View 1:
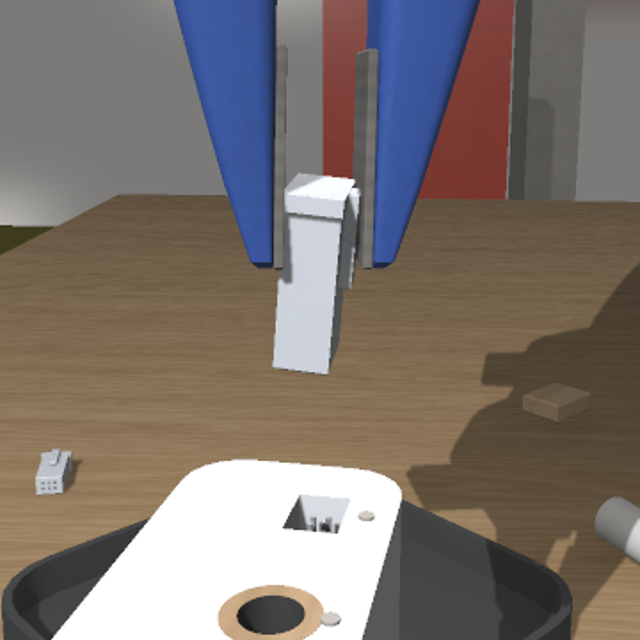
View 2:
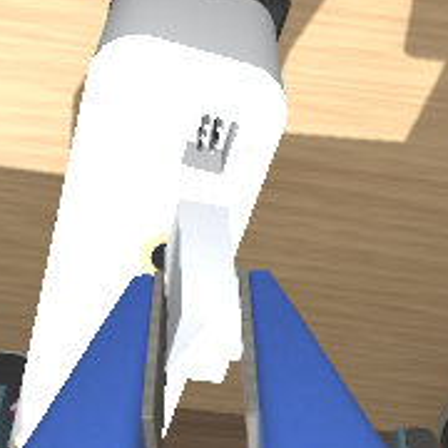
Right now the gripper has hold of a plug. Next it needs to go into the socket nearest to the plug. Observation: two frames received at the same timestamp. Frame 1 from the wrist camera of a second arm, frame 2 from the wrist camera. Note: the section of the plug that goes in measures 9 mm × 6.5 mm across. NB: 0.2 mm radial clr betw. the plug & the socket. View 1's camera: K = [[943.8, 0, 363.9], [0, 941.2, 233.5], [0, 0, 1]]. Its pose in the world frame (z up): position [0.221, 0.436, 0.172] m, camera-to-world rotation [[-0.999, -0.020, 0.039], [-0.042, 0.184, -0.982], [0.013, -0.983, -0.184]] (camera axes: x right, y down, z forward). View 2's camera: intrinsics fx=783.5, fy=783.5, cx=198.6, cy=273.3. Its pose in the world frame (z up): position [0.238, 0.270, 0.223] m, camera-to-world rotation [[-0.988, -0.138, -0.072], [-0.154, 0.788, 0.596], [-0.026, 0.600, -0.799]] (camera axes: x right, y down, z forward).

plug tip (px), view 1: [306, 357]
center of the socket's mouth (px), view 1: [317, 513]
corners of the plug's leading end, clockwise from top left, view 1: [287, 339], [338, 346], [327, 376], [272, 369]
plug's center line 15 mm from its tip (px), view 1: [316, 239]
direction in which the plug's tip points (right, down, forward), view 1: [-0.09, 0.95, 0.29]
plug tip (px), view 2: [195, 227]
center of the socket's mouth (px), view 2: [209, 144]
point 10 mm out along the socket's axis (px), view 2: [208, 177]
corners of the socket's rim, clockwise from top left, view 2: [196, 111], [240, 123], [221, 175], [179, 164]
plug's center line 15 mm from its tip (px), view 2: [200, 308]
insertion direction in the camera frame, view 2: [0.03, -0.60, 0.80]
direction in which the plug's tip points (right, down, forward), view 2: [-0.04, -0.69, 0.72]
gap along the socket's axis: 21 mm
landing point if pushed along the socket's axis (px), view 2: [199, 151]
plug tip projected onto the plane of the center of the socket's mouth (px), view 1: [306, 518]

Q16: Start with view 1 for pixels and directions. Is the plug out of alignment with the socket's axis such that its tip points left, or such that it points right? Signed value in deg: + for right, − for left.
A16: -4.1

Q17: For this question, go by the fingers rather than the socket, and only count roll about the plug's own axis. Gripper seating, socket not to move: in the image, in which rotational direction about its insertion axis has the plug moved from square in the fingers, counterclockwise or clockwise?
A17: Clockwise

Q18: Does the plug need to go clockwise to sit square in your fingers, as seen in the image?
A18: No

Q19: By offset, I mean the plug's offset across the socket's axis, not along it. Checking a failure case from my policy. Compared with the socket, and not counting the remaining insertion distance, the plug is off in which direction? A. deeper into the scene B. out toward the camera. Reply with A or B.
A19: B

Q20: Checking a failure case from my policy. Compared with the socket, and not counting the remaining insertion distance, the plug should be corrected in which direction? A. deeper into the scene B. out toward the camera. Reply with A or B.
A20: A

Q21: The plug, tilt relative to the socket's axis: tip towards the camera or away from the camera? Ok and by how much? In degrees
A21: 6.4° away

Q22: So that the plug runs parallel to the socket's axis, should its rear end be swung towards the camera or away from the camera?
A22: away

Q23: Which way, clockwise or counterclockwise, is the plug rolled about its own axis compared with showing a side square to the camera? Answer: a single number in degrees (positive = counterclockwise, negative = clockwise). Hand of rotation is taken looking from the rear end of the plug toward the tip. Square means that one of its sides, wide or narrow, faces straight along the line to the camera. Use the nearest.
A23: -8.2
